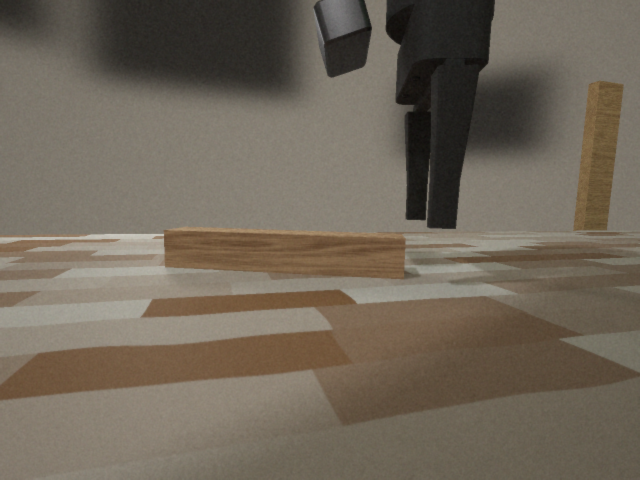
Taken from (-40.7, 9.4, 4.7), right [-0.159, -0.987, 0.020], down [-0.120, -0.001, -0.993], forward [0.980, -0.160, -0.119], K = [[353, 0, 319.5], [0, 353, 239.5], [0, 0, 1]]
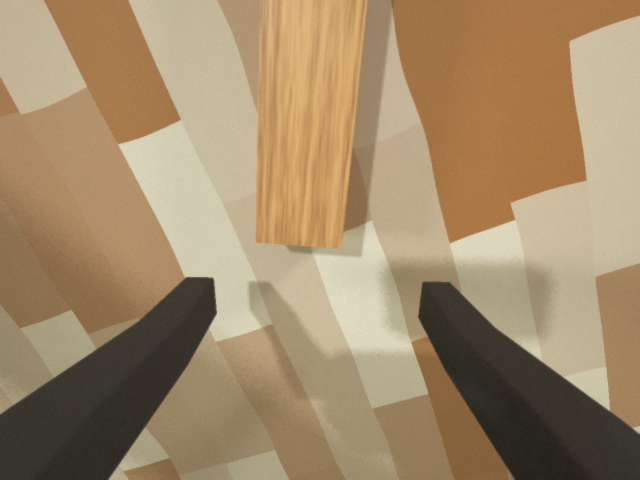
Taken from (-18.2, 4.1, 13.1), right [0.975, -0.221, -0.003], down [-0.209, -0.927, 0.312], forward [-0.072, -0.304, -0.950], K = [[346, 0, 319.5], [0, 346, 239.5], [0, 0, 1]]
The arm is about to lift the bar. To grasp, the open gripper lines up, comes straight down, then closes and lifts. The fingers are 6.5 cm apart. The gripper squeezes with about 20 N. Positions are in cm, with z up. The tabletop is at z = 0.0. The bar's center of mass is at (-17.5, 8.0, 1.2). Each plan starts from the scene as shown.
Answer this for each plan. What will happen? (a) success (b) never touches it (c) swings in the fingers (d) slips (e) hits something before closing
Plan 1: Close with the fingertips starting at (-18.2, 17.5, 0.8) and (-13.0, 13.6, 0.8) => d
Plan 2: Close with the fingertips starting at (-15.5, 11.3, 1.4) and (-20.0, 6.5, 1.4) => e
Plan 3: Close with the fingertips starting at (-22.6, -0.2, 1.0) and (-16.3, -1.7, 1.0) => b
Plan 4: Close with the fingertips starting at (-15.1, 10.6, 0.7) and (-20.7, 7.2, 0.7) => e
